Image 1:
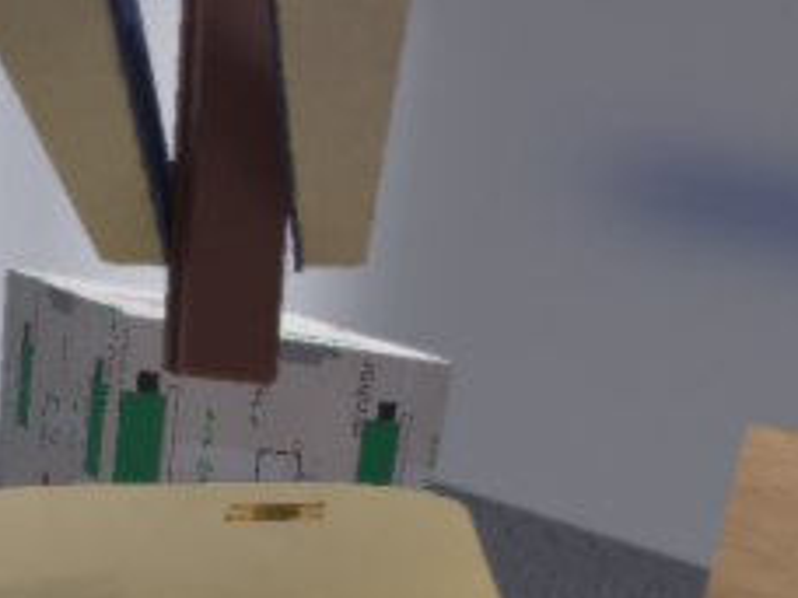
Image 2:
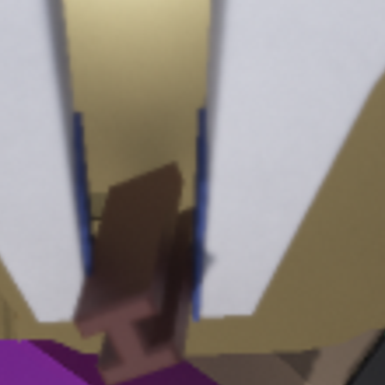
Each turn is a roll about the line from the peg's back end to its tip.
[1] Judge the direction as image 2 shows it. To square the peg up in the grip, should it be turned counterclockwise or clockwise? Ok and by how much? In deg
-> Clockwise, 22°
